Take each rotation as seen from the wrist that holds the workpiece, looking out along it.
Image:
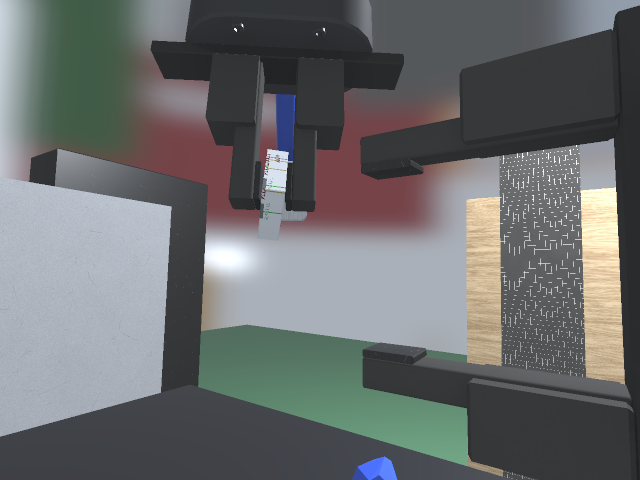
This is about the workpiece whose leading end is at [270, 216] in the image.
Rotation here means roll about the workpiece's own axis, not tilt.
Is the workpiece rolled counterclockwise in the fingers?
yes
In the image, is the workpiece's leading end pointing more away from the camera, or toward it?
toward
